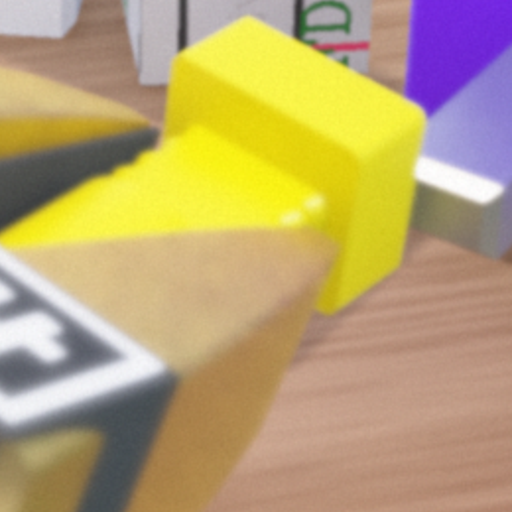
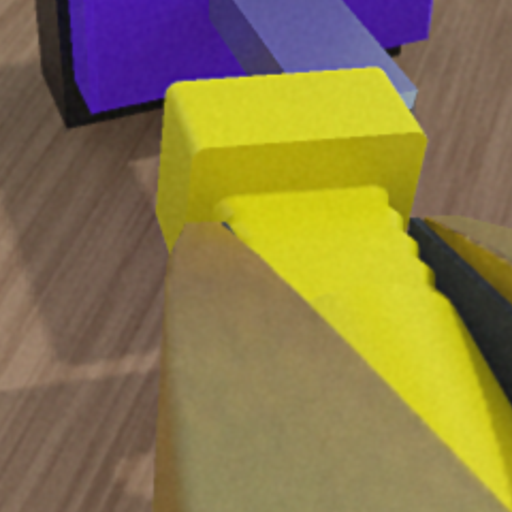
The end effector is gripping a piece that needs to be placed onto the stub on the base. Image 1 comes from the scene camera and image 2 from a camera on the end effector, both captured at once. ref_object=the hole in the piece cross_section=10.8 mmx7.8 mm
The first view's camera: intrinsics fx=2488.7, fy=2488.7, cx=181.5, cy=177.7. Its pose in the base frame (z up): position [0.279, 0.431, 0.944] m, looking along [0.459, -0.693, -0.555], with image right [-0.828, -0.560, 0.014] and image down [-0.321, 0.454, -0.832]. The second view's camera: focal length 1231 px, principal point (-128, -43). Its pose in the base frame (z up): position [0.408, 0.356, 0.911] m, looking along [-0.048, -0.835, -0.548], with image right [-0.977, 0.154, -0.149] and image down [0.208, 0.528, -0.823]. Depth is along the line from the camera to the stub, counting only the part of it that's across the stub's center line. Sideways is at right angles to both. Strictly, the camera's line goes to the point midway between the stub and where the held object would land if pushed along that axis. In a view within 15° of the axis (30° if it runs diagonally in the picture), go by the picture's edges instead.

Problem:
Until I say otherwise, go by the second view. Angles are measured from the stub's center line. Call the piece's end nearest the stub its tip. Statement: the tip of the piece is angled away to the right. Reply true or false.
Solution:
true
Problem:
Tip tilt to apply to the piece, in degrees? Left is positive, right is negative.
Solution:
+5°
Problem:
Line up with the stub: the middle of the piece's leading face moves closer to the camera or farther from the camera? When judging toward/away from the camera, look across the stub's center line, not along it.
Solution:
Farther
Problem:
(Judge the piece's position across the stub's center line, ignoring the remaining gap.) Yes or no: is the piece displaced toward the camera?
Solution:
Yes
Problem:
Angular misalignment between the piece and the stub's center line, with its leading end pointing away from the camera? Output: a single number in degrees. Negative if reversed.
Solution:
+4
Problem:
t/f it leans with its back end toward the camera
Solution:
true
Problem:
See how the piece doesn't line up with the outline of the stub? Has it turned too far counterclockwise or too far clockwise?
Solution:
clockwise
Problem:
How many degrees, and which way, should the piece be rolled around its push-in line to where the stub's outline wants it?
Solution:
5° counterclockwise.
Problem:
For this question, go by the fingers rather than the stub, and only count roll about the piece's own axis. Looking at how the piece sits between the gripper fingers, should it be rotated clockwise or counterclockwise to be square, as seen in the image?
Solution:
Clockwise
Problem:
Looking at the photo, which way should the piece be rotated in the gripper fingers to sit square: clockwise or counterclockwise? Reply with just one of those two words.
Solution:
clockwise
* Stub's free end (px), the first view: (439, 210)
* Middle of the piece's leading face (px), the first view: (321, 142)
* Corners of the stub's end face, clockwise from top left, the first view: (399, 170), (484, 201), (479, 251), (395, 220)
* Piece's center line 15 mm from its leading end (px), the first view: (211, 212)
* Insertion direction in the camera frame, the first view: [0.56, -0.45, 0.69]
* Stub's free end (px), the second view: (369, 137)
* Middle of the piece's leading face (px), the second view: (265, 144)
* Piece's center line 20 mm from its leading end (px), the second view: (342, 305)
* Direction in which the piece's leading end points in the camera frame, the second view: [-0.04, -0.53, 0.85]
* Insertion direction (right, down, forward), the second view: [-0.15, -0.53, 0.84]
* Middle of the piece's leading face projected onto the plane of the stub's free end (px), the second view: (259, 135)
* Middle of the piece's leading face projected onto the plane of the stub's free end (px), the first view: (329, 135)
